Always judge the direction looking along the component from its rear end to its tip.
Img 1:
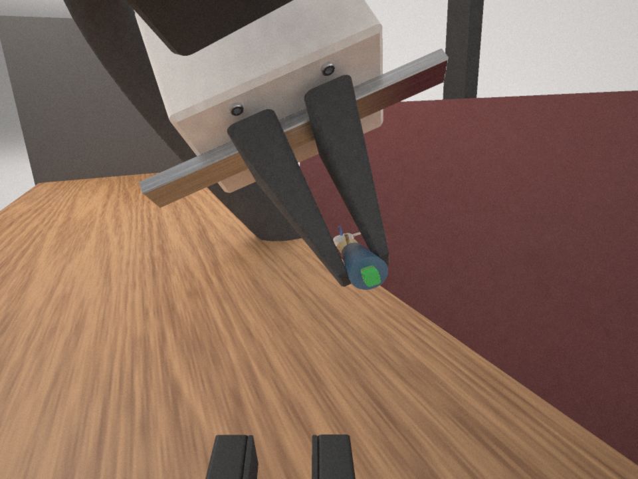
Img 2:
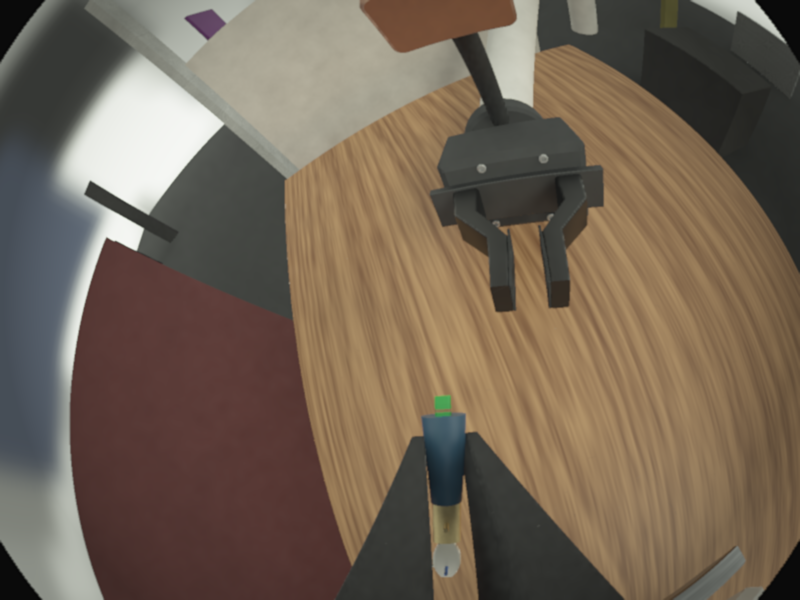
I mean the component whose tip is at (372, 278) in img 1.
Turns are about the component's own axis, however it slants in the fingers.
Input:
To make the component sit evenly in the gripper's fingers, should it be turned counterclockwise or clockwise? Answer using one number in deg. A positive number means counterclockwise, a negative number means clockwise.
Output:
-7.6
